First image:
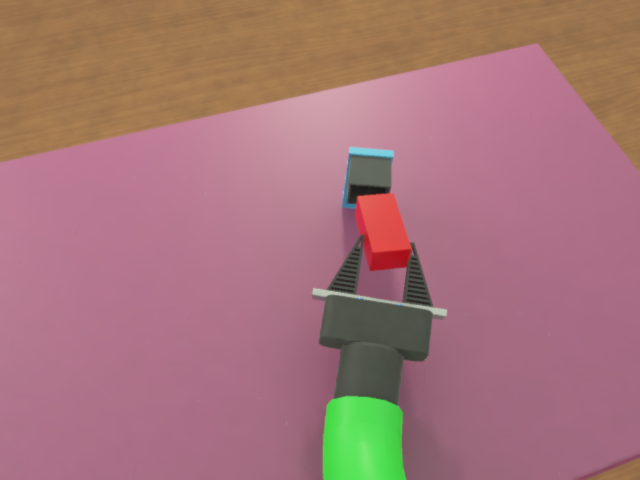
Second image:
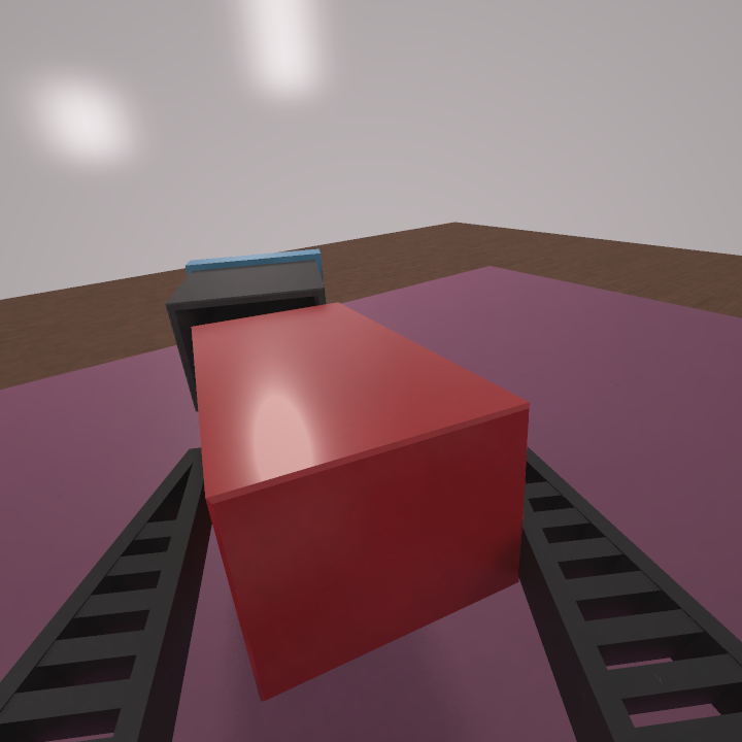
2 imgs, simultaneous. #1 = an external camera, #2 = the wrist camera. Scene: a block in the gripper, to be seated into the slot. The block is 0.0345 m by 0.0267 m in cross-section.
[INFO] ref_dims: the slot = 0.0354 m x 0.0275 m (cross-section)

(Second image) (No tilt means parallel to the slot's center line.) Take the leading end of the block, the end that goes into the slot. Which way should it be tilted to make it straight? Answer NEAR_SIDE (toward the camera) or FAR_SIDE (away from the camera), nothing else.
NEAR_SIDE
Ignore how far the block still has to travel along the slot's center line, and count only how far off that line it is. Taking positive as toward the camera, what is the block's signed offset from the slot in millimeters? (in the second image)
+1 mm
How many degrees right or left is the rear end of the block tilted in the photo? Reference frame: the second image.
11.0° right.
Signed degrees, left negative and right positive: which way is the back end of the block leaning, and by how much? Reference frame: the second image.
+11.0°
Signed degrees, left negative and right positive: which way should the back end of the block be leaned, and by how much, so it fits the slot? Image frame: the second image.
-11.0°
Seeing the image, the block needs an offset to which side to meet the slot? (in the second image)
The left
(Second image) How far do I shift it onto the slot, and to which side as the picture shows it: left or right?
5 mm to the left
